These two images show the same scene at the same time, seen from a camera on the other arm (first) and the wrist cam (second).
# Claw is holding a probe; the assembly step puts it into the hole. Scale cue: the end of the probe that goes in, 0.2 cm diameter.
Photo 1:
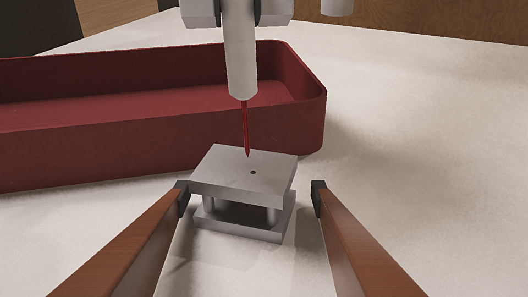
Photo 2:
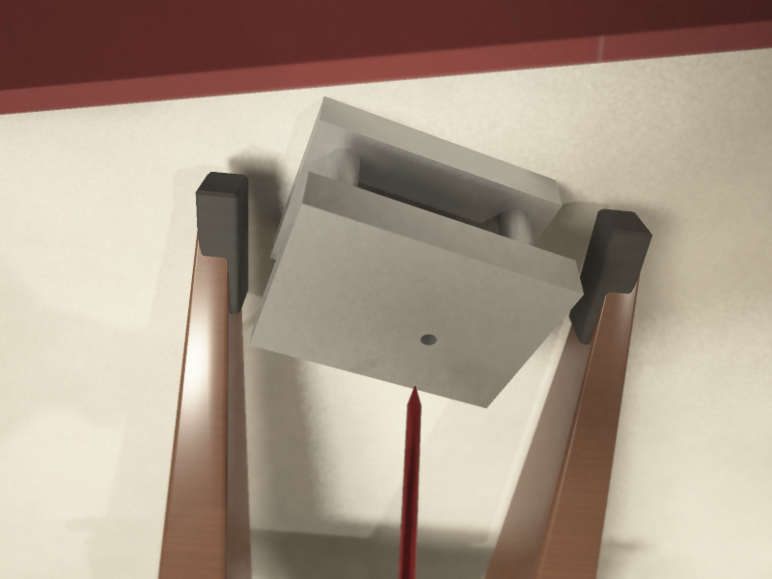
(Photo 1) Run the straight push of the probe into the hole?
Not yet. Swing the probe's tail end 5° away from the camera, pivoting on its tip. Move the probe 2 mm right and 1 mm away from the camera. Then push it straight in.
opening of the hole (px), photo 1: (253, 172)
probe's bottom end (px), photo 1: (247, 157)
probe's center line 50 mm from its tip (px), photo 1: (239, 35)
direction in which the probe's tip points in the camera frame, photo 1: [0.03, 0.79, 0.61]
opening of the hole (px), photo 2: (428, 339)
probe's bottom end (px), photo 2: (415, 386)
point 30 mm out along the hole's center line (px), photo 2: (430, 536)
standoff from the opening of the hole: 8 mm
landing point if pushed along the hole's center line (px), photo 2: (415, 342)
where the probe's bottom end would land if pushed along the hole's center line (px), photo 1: (248, 173)
